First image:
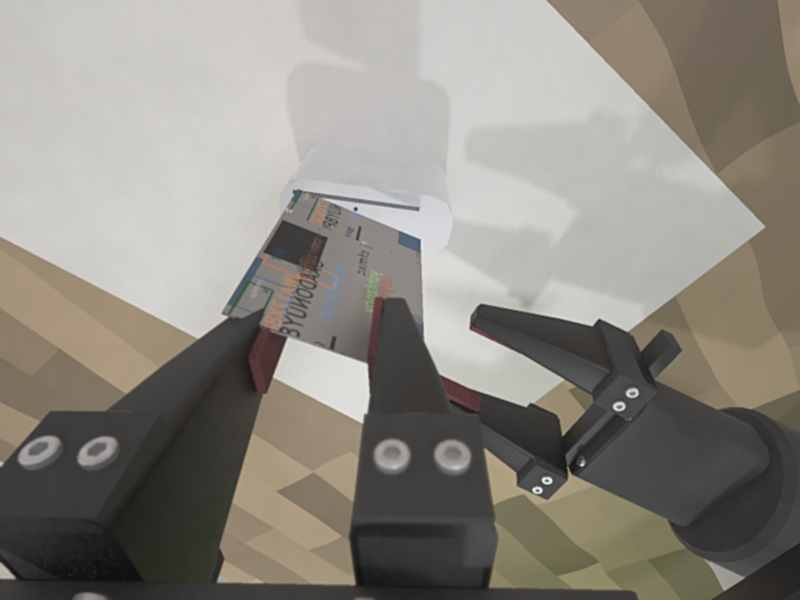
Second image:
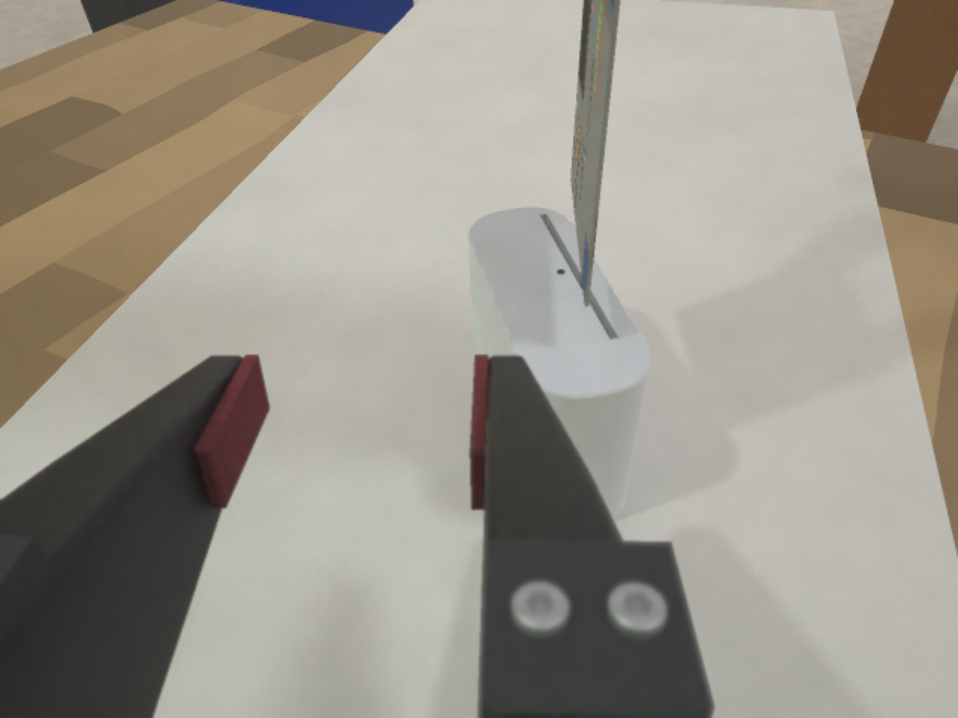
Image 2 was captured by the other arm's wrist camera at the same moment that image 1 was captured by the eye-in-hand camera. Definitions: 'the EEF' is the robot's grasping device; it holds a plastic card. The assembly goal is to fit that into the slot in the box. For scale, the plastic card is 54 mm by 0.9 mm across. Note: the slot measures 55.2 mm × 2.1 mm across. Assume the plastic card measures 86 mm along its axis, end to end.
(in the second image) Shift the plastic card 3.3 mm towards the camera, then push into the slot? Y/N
No. That move goes the wrong way. Twist the plastic card 16° counterclockwise, as seen from its tail end. Move the plastic card 3.3 mm away from the camera. Then push it straight in.
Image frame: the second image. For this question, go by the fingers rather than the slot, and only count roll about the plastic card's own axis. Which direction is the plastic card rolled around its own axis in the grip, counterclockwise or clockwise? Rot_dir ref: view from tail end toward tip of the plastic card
clockwise
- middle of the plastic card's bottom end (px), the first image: (360, 215)
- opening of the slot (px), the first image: (356, 200)
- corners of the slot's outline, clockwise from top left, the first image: (293, 189), (419, 207), (418, 211), (293, 194)
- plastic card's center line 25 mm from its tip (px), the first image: (354, 242)
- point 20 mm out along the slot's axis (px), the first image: (351, 219)
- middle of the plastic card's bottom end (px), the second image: (578, 236)
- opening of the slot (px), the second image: (575, 270)
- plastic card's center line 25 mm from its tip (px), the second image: (586, 142)
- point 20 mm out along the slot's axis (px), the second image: (580, 203)
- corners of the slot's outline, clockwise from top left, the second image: (539, 215), (546, 214), (618, 337), (609, 338)
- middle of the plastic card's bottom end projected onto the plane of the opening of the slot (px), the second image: (575, 277)
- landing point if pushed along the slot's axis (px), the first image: (363, 203)
